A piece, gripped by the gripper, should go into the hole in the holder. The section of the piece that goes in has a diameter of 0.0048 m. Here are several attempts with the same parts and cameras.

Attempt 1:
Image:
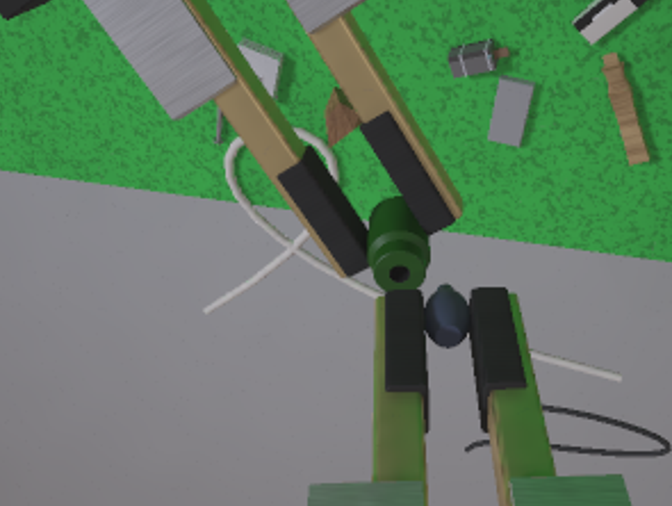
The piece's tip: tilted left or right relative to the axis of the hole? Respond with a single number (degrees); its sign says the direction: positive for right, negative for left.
1
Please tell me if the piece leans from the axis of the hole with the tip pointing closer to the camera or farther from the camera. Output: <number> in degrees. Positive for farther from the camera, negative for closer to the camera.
13
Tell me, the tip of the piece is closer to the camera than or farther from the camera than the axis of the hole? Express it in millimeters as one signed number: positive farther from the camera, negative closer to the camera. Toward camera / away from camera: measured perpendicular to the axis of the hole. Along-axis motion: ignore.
1
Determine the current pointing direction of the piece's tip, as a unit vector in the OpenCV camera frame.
[0.01, -0.45, 0.89]

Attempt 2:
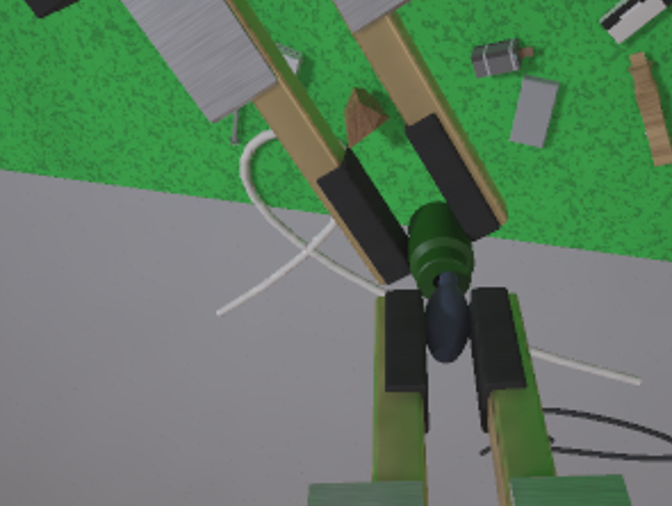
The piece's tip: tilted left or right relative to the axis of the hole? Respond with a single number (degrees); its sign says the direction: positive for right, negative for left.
6
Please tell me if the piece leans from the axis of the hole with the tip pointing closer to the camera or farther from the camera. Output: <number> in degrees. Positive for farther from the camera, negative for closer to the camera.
-10
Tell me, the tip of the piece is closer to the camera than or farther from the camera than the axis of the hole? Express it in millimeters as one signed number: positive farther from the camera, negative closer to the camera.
-2
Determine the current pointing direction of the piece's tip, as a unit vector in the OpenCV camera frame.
[0.06, -0.76, 0.64]

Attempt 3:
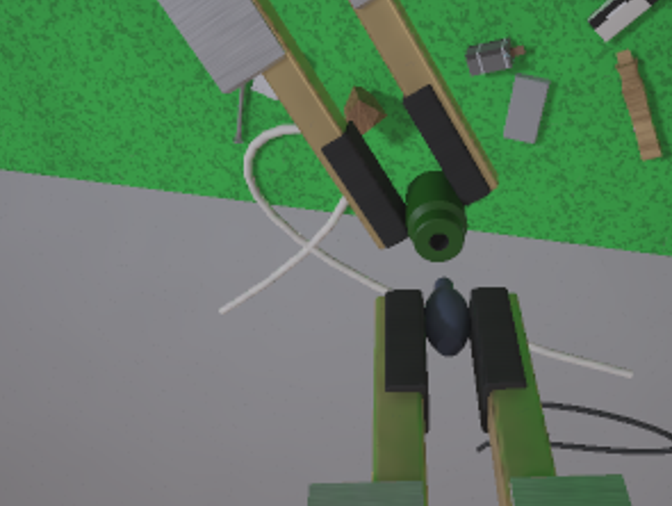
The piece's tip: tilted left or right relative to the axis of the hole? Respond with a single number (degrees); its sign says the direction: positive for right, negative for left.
0
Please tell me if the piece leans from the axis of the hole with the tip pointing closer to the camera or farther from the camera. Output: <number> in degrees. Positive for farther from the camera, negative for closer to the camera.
0
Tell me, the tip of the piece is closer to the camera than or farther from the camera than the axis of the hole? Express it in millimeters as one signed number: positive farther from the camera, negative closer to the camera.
0
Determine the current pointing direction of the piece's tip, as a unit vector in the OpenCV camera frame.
[-0.03, -0.62, 0.79]

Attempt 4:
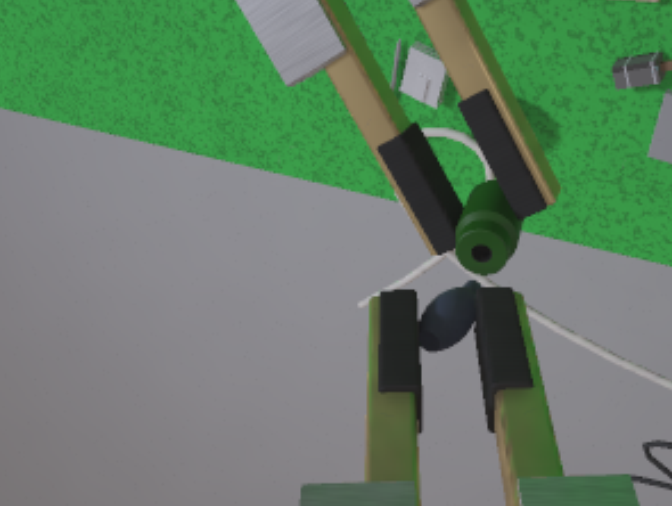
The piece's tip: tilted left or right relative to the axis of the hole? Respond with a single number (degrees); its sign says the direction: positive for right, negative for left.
15
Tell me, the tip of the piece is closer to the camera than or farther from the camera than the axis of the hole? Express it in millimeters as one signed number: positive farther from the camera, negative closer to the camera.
3
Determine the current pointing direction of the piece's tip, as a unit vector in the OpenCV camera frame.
[0.47, -0.53, 0.70]
